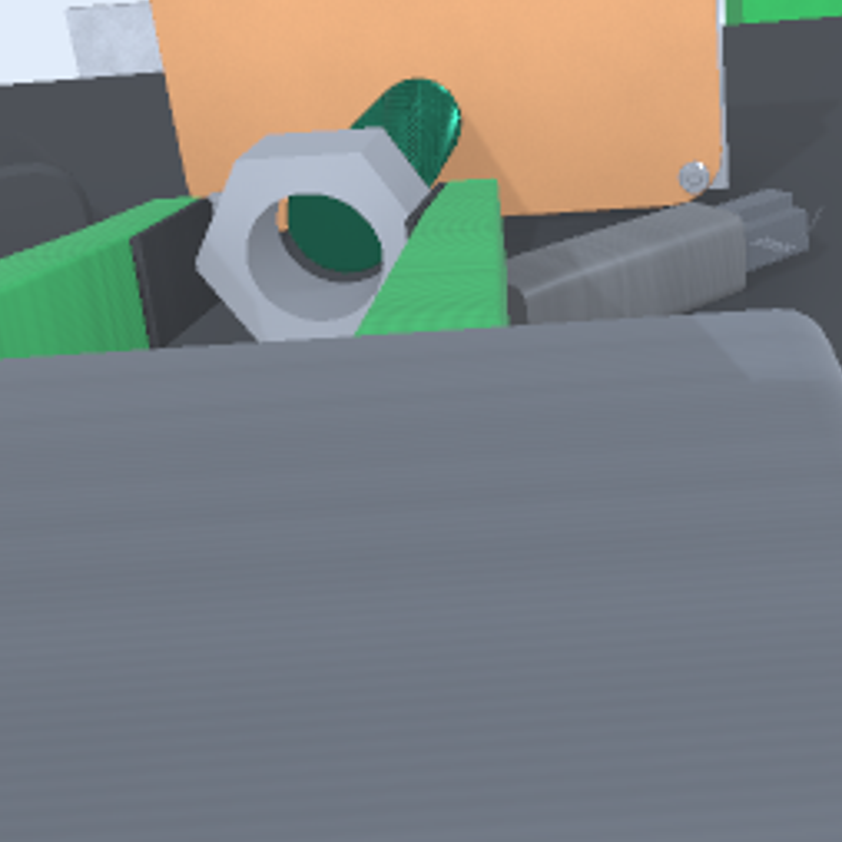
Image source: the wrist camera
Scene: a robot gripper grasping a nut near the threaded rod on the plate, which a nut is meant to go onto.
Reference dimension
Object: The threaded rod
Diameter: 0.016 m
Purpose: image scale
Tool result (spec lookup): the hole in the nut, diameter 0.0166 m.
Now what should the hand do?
It's lined up and straight, so push it straight on.

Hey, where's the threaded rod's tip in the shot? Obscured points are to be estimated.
[343, 220]

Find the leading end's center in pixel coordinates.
[340, 224]

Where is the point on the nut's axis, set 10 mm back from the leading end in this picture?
[322, 248]

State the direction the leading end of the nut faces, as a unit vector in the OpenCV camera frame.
[-0.04, -0.34, 0.94]

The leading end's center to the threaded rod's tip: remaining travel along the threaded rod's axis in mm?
1.9 mm

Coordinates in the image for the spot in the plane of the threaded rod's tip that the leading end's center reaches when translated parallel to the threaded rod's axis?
[343, 220]
